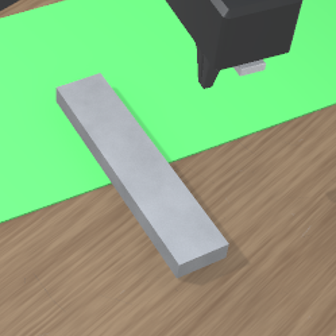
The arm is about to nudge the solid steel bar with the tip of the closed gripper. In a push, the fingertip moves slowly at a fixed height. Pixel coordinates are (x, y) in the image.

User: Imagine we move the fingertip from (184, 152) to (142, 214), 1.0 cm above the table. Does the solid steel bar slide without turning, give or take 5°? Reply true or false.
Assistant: false
